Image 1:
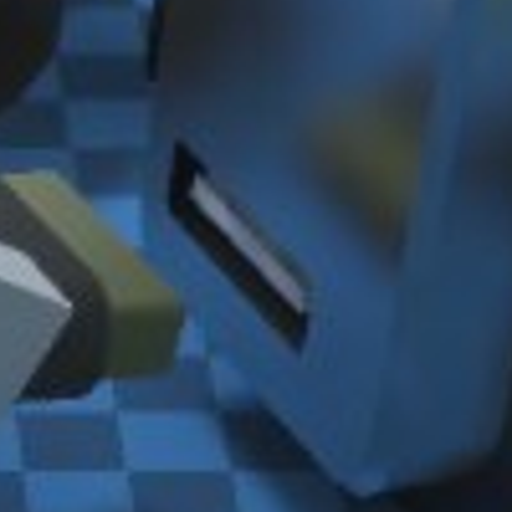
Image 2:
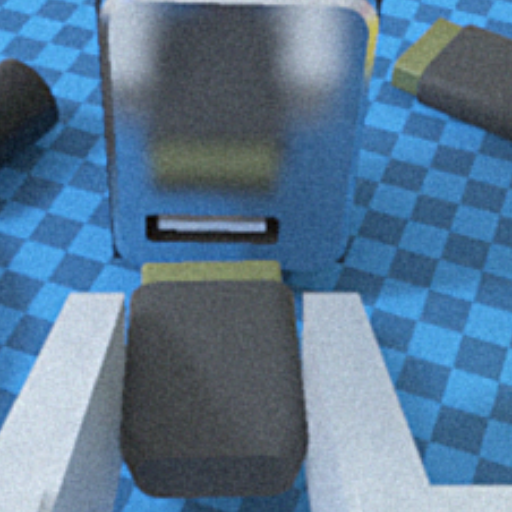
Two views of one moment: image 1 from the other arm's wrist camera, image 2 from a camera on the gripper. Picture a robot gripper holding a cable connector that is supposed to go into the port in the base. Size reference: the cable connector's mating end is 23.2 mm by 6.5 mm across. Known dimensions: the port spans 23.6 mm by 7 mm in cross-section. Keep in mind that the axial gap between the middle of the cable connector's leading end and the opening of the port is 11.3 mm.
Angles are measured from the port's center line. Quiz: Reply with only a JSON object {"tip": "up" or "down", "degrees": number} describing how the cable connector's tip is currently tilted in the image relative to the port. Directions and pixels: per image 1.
{"tip": "down", "degrees": 7}

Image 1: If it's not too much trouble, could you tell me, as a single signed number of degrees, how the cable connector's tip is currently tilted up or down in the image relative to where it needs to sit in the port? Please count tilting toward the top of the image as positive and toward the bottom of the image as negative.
-7°

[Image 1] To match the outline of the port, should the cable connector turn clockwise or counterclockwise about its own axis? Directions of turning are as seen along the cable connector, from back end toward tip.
Clockwise

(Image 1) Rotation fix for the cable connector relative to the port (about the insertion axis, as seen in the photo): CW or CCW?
CW
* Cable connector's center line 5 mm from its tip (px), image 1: x=54, y=275
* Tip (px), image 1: x=109, y=271

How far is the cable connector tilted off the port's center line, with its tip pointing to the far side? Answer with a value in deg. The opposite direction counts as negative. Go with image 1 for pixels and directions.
7

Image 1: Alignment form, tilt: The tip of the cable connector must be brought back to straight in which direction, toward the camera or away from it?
The tip must be brought back 7° toward the camera.
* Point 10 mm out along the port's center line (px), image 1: x=124, y=269

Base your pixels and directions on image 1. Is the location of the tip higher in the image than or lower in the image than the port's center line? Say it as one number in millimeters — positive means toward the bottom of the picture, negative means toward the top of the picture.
0
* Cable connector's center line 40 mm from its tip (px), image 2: x=214, y=448
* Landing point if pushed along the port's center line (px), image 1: x=237, y=244
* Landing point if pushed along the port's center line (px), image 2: x=212, y=229
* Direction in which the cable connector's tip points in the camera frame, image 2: [-0.03, -0.62, 0.79]
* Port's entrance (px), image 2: x=212, y=229
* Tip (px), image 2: x=211, y=276
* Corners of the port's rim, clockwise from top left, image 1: x=175, y=134, x=315, y=282, x=302, y=359, x=165, y=210
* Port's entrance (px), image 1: x=237, y=244
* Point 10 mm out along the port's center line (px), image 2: x=211, y=270
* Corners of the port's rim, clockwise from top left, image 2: x=144, y=213, x=280, y=216, x=278, y=244, x=145, y=241

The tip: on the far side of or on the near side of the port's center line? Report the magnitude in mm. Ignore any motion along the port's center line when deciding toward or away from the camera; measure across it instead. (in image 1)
0 mm

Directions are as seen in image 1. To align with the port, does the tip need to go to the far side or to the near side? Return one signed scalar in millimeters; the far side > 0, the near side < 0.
0
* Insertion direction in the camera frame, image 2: [0.00, -0.74, 0.67]
